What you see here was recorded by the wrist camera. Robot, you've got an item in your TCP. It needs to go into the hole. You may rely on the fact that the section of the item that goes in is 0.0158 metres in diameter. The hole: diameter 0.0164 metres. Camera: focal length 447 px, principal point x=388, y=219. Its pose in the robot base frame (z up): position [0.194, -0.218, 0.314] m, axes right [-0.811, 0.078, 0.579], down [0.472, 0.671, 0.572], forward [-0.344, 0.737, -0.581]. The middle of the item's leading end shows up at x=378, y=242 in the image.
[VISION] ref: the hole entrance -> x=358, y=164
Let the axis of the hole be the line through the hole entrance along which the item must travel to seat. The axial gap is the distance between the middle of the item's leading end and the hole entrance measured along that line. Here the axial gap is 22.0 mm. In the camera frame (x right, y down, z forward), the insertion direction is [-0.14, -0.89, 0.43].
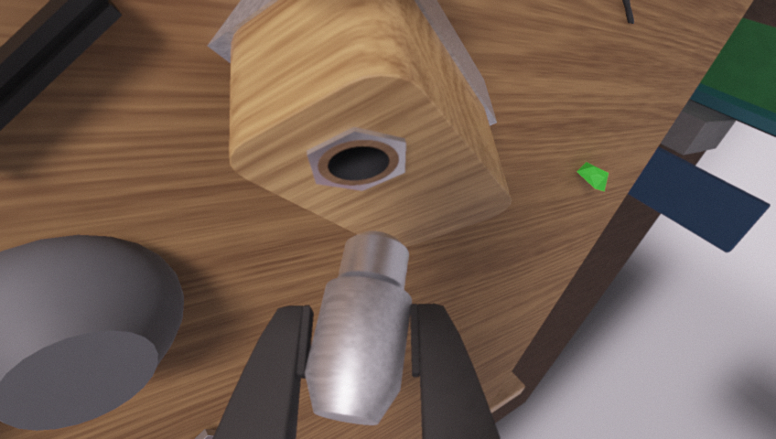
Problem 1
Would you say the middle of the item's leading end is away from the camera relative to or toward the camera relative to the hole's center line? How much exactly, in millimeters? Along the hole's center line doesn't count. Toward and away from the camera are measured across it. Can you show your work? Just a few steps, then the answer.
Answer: Leading end at x=378, y=242, hole at x=358, y=164
Gap along the axis ≈ 22.0 mm
Pushed straight in, it lands at x=367, y=167
Its miss has a component of 3.9 px away from the camera
Scale that way ≈ 2.04 px/mm
Offset = 3.9 / 2.04 = 1.9 mm
Answer: 1.9 mm away
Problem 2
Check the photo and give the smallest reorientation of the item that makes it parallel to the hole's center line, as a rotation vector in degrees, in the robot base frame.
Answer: [-3, -16, 7]
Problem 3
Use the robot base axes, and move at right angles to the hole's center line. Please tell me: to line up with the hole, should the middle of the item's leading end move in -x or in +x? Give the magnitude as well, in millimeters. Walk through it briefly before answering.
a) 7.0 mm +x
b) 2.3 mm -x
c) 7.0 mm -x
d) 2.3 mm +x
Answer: Move right ≈ -2.3 mm, along [-0.88, 0.01, 0.47]
Move away from the camera ≈ -1.9 mm, along [-0.13, 0.96, -0.27]
x: -2.3 × -0.88 + -1.9 × -0.13 = 2.3 mm
Answer: d
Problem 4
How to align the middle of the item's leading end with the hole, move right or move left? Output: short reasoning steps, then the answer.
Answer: Leading end at x=378, y=242, hole at x=358, y=164
Gap along the axis ≈ 22.0 mm
Pushed straight in, it lands at x=367, y=167
Its miss has a component of 8.6 px right
Scale that way ≈ 3.76 px/mm
Offset = 8.6 / 3.76 = 2.3 mm
Answer: Left
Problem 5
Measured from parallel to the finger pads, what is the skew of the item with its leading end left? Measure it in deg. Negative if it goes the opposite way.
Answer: -9
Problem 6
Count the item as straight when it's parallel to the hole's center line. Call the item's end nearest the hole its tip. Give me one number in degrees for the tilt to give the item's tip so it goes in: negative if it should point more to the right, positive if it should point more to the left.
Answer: +17°
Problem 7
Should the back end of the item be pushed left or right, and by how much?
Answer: Right, 17°
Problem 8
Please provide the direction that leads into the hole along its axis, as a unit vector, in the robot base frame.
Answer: [-0.46, -0.29, -0.84]
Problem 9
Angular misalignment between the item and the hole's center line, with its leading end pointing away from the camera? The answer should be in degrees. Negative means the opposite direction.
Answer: 6
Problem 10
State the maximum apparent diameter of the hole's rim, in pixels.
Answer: 62
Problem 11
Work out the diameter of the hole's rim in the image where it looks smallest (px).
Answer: 34
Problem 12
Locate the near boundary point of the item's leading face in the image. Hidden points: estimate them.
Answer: x=377, y=231
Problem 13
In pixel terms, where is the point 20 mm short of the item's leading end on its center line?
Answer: x=364, y=320
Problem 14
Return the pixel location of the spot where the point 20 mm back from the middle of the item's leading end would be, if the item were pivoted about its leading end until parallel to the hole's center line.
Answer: x=390, y=322
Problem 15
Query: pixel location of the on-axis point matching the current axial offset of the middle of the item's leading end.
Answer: x=368, y=240
